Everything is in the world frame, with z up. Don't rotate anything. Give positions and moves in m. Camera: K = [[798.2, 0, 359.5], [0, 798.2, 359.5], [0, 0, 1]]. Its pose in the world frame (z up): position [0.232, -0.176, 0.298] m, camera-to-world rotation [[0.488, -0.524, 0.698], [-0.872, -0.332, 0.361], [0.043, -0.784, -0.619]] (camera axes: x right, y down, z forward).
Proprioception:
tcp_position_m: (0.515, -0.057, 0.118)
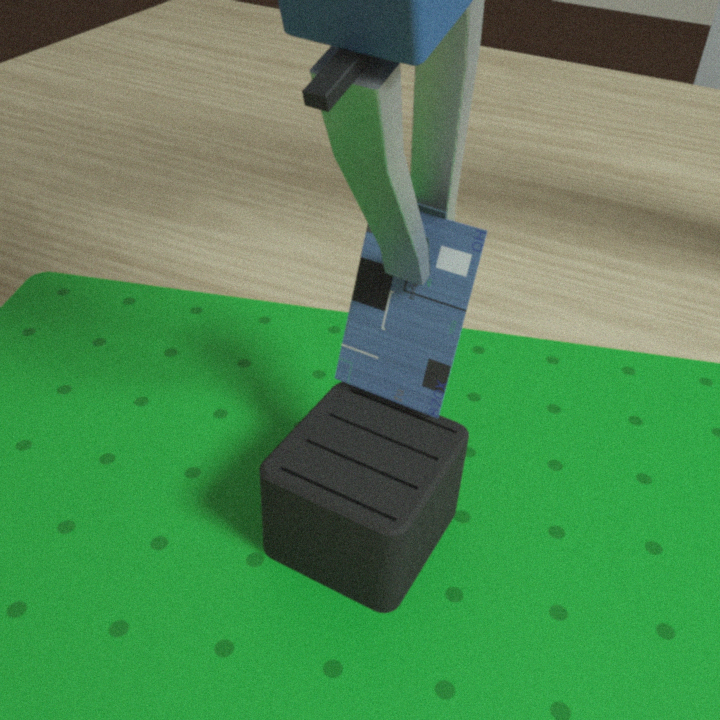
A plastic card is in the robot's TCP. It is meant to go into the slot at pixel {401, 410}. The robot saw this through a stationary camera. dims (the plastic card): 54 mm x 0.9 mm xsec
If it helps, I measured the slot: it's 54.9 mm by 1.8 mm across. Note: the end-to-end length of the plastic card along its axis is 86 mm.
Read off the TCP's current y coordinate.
-0.057 m
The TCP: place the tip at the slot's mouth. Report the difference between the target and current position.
(0.000, -0.009, -0.004)
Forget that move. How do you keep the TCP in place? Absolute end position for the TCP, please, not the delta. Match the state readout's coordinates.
(0.515, -0.057, 0.118)
